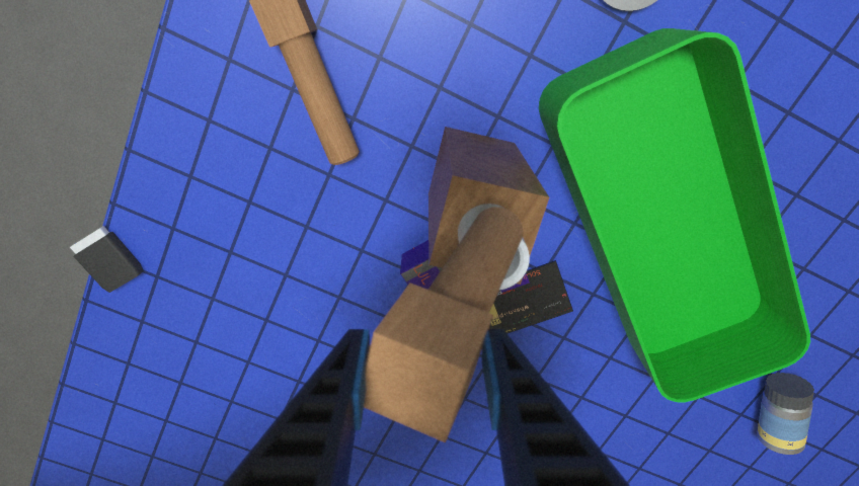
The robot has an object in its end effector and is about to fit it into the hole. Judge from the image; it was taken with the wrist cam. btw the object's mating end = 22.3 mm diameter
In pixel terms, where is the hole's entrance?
(495, 260)
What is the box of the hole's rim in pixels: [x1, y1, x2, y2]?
[470, 237, 520, 282]
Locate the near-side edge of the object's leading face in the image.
(493, 209)
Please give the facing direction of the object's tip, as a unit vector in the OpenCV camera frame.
[0.33, -0.40, 0.85]
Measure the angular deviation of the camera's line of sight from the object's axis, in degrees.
26°
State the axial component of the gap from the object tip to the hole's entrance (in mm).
5 mm
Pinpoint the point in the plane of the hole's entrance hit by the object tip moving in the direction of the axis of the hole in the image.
(497, 224)
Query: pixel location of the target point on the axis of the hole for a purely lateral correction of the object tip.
(496, 265)
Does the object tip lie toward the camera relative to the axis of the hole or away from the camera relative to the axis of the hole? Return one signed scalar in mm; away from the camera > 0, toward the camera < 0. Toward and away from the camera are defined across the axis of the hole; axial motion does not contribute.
-17
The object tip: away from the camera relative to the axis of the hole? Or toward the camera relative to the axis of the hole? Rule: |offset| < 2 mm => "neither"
Toward
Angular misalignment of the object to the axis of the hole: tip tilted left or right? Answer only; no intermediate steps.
Right
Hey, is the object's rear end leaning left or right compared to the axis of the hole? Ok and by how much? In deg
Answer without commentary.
Left, 19°
